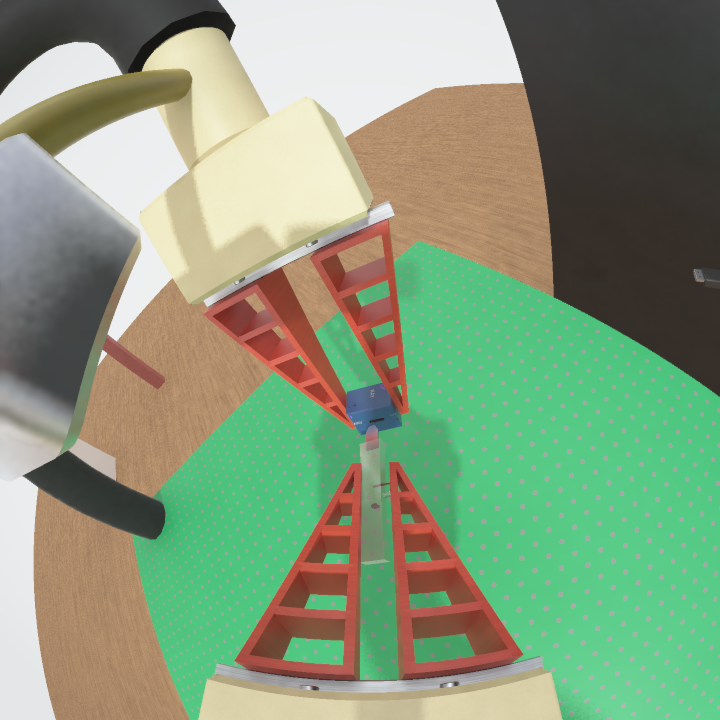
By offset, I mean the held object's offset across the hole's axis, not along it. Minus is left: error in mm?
-2.6 mm

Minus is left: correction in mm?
2.6 mm

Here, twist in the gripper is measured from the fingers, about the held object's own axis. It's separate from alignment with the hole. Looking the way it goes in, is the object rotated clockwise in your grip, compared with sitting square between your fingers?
No
